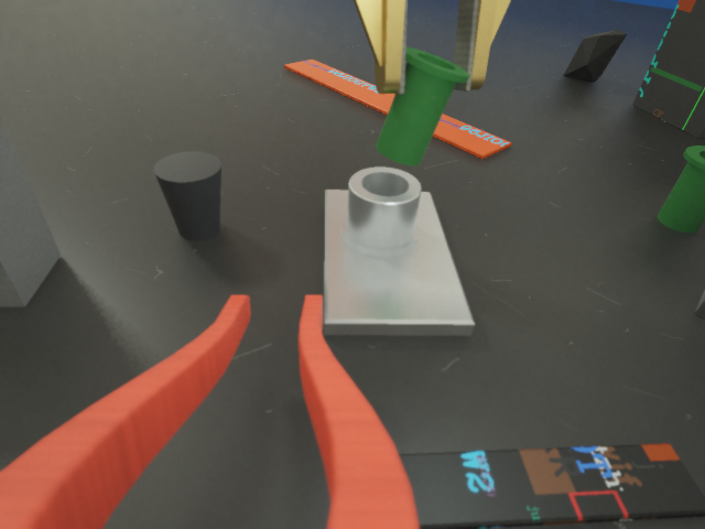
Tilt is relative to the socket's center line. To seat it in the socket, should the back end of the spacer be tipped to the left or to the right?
left

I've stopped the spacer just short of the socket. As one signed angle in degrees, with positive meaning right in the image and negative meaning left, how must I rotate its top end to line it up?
-15°

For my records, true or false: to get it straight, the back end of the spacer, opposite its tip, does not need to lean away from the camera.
True

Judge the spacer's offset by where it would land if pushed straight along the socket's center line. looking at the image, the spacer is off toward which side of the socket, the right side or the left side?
the right side

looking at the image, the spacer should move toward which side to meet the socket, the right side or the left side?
the left side

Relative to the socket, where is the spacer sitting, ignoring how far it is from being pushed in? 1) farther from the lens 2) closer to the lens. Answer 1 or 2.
1
